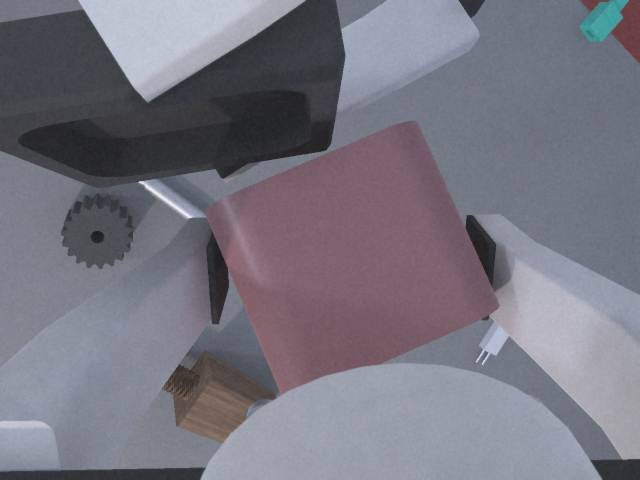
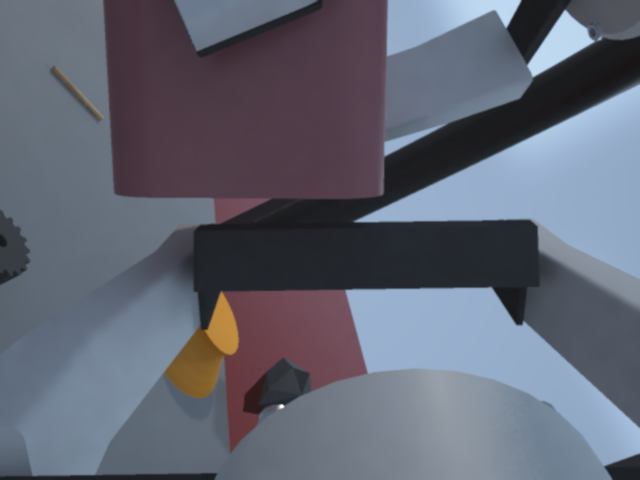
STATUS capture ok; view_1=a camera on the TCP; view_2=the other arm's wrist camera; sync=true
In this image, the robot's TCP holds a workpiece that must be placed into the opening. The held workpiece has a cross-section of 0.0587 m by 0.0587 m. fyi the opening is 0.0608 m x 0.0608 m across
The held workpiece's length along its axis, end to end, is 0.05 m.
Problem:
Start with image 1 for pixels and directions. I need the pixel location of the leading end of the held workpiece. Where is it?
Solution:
(311,180)
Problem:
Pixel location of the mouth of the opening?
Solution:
(185,141)
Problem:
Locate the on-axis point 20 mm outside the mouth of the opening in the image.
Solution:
(199,223)
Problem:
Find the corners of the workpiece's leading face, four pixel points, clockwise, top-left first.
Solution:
(196,208), (425,111), (392,160), (230,230)
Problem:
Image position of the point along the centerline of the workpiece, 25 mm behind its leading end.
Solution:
(347,261)
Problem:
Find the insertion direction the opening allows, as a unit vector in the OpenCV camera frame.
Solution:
[-0.17, -0.98, 0.05]
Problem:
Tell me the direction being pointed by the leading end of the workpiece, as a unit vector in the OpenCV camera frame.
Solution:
[-0.40, -0.92, 0.06]
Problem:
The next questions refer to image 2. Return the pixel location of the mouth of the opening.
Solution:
(358,231)
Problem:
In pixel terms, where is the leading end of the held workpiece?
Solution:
(258,184)
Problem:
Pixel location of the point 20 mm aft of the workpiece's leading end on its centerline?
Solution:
(257,102)
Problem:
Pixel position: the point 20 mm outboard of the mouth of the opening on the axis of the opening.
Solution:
(357,164)
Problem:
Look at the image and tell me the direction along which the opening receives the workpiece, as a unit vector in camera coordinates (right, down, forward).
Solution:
[0.01, 1.00, -0.05]
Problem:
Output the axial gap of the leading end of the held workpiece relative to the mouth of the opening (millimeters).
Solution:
10
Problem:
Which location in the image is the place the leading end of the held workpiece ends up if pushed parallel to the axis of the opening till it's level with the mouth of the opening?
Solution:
(258,225)
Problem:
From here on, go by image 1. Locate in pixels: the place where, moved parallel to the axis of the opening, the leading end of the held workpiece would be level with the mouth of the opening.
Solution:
(305,145)
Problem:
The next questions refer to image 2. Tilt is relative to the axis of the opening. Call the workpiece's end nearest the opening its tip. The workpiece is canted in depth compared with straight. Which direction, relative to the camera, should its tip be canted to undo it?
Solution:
Toward the camera
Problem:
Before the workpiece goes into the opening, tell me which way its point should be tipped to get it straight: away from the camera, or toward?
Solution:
Toward
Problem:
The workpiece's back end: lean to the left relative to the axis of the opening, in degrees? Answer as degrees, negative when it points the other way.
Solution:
-1.0
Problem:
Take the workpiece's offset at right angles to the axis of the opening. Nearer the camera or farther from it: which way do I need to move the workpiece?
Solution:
Farther from it.
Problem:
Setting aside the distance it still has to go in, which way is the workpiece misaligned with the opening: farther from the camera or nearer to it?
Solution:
Nearer
